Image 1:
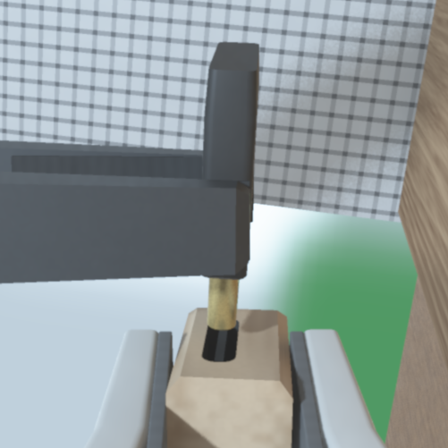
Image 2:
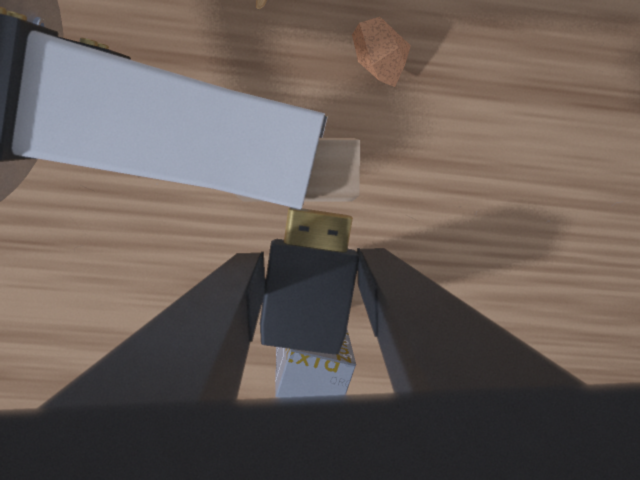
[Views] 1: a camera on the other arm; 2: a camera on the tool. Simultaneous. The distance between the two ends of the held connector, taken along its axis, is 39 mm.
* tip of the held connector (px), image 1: (223, 303)
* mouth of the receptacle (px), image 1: (221, 338)
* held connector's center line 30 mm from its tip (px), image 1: (232, 119)
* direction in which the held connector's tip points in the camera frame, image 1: [-0.02, 0.93, 0.36]
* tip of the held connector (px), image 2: (320, 212)
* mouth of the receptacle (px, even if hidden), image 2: (299, 199)
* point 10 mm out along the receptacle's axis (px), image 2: (299, 235)
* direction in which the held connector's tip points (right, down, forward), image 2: [0.15, -0.96, -0.22]
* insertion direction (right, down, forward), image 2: [0.00, -0.98, -0.19]
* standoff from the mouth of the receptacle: 3.6 mm
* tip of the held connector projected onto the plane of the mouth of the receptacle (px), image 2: (320, 199)
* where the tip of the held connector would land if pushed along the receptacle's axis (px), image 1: (223, 325)
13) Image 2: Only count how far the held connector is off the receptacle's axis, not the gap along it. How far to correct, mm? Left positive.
5.8 mm
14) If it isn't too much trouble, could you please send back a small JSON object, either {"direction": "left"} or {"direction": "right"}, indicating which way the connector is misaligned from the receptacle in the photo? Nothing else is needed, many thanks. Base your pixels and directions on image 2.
{"direction": "right"}
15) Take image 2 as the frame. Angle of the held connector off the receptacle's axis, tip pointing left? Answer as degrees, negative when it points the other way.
-8
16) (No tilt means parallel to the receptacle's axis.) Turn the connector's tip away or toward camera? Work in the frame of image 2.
away
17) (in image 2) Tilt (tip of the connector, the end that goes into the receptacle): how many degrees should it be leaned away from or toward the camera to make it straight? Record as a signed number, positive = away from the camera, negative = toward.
2°
